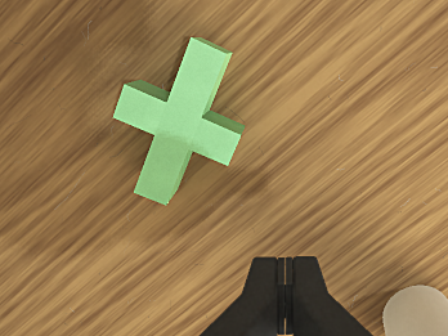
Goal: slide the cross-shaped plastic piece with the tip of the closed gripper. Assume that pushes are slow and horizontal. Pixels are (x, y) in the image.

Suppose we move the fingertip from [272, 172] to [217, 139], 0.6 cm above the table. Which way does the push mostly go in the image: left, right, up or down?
left

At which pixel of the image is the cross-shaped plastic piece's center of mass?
[183, 121]

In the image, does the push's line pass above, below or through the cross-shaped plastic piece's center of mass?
Through it

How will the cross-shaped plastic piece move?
It slides along with almost no turn.
